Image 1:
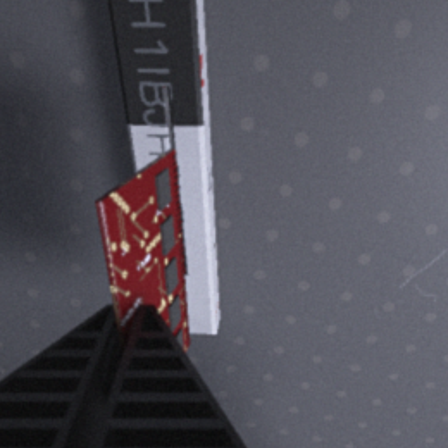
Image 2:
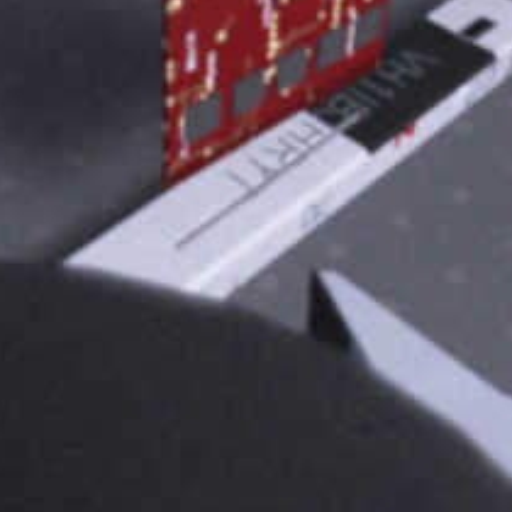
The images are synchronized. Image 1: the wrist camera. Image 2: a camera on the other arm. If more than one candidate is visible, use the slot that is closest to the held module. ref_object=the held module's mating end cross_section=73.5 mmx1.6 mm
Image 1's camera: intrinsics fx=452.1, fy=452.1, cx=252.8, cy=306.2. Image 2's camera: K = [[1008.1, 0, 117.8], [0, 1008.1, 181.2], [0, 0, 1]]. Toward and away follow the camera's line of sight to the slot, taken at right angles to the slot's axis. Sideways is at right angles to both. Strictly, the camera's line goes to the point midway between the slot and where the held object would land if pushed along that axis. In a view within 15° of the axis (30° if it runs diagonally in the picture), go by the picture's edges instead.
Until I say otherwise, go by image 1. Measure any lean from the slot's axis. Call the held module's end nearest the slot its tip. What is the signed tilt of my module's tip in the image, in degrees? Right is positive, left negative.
8.3°

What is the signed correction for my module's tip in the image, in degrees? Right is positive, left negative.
-8.3°

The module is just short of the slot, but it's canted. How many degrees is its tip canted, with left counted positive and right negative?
-8.3°

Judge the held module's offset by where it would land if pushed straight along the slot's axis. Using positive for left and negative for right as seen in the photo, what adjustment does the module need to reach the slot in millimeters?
+11.1 mm

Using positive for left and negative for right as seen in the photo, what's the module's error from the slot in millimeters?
-11.1 mm

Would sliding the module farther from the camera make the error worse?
Yes
